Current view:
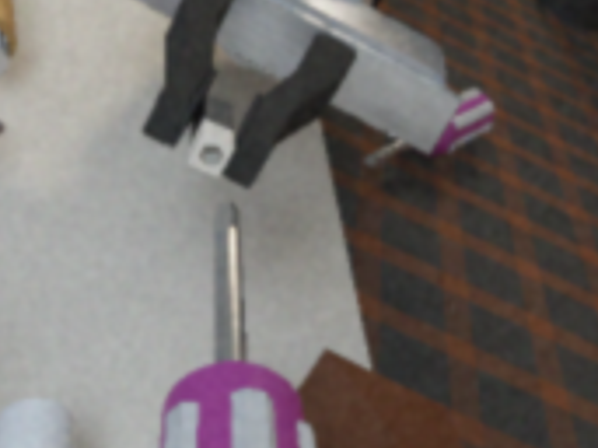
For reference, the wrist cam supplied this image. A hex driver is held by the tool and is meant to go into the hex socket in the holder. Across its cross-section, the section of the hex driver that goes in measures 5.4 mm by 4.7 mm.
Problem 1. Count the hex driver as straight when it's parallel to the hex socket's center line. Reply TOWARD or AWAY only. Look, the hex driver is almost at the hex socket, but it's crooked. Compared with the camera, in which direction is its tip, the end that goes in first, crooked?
TOWARD
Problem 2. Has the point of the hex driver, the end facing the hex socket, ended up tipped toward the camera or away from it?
Toward the camera
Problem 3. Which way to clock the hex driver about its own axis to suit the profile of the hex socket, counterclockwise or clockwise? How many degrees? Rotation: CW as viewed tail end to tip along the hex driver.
Hard to tell from this view: somewhere between 24° clockwise and 15° counterclockwise. A closer look or another angle would help.
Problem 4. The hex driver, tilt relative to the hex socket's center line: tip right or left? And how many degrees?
1° left
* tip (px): (226, 210)
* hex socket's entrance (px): (211, 155)
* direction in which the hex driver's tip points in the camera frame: [-0.04, -0.44, 0.90]
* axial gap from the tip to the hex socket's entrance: 24.1 mm
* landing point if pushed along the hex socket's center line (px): (226, 156)
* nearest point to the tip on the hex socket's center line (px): (209, 209)
